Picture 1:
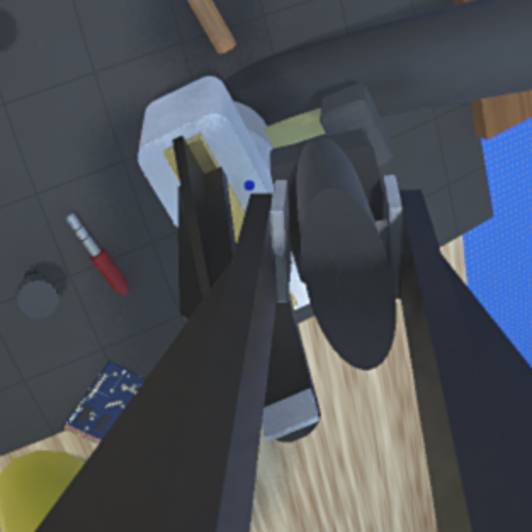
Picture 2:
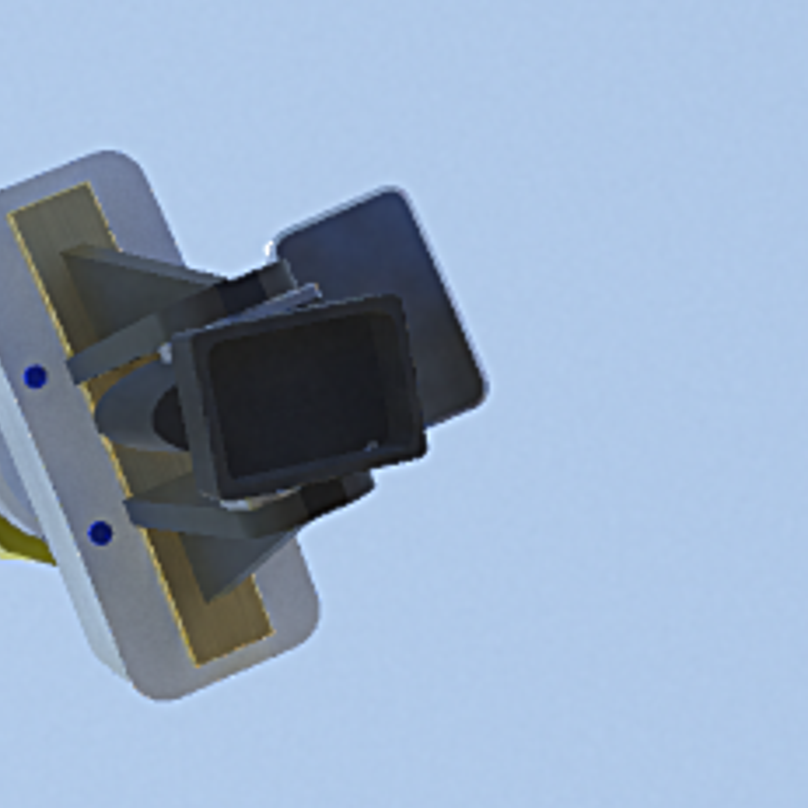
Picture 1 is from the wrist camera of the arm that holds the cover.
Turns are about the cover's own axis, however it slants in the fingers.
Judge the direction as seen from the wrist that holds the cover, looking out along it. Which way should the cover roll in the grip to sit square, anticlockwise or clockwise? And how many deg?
10° clockwise
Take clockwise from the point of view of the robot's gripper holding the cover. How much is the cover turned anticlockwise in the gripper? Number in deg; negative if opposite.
+10
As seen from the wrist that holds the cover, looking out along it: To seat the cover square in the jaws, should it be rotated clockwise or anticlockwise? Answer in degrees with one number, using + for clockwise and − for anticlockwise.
+10
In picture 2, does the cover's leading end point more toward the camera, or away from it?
toward
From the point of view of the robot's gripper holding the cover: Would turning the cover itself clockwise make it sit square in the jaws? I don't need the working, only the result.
yes
